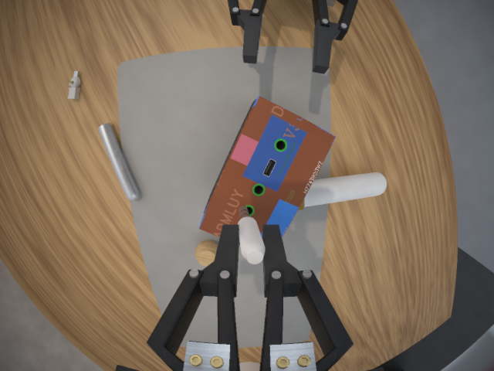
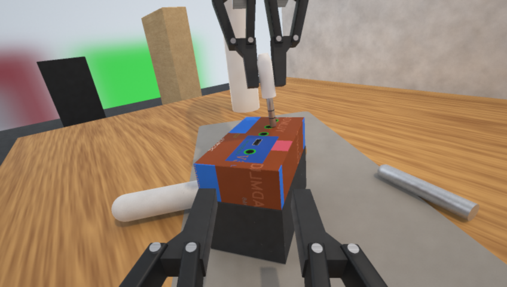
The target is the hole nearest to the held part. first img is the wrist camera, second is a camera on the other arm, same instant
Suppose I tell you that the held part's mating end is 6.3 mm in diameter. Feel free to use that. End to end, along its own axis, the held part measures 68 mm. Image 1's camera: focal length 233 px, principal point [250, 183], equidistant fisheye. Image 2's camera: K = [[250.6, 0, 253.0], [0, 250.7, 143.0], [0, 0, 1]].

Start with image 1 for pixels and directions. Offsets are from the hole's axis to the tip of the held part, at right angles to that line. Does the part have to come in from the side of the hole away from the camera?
No
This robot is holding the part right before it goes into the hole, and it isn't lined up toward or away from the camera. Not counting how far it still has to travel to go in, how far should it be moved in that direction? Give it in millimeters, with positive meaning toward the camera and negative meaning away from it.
-2 mm
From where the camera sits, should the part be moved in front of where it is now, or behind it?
behind
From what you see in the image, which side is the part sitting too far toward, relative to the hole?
The left
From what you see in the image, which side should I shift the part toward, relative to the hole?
The right
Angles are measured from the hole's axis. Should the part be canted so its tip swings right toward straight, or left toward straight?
Right
